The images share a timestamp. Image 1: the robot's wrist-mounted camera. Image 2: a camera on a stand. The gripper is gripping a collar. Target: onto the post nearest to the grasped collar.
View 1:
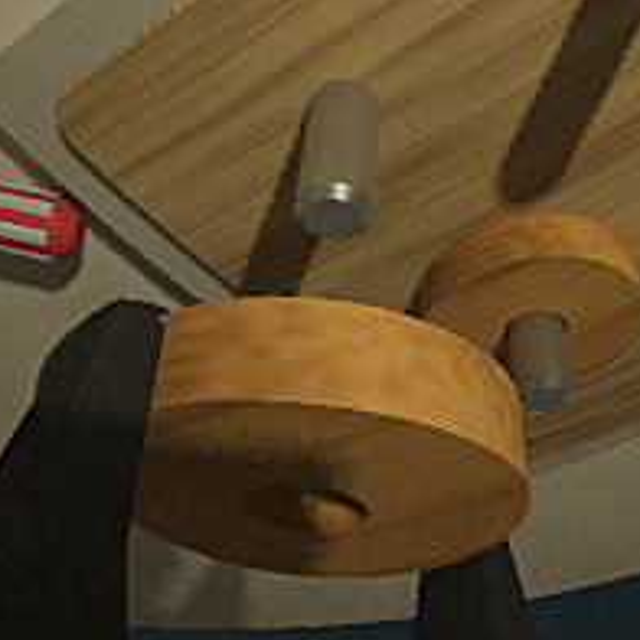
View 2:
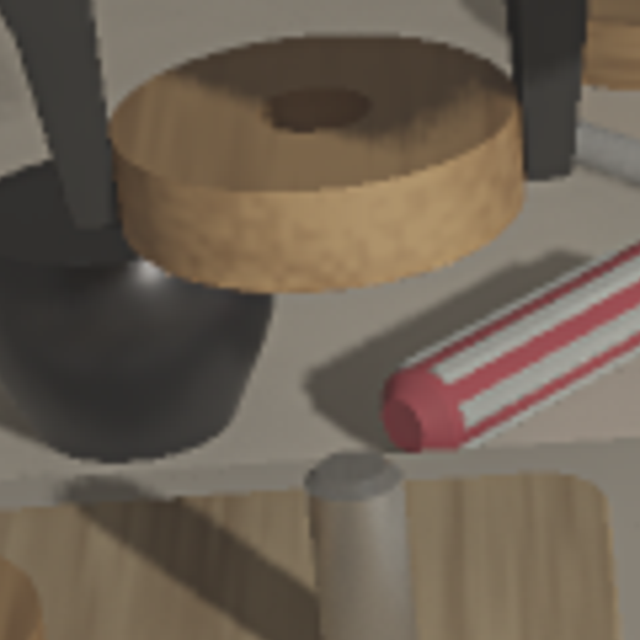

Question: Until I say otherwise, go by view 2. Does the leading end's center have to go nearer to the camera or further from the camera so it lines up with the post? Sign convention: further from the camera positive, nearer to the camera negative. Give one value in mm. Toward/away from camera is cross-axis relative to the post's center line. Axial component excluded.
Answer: -0.1
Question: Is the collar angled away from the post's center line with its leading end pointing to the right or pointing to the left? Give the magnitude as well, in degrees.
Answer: 0°
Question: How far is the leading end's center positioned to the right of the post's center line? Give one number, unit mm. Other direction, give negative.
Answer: 0.0
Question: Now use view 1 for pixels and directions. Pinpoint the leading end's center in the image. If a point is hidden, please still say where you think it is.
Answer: [313, 418]
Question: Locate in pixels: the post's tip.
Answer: [333, 219]
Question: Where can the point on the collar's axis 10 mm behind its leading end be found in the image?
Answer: [306, 493]
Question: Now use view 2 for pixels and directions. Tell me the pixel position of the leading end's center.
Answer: [324, 207]
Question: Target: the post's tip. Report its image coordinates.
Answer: [351, 466]
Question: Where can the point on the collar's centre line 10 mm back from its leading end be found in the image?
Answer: [315, 126]
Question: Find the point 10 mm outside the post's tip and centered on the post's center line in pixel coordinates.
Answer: [344, 391]
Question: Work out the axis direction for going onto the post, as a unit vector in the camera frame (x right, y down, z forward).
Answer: [0.04, 0.85, 0.53]
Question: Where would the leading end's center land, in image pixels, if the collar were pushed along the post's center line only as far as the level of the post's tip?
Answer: [351, 466]
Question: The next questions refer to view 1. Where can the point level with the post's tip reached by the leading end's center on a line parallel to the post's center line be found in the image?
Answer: [332, 220]
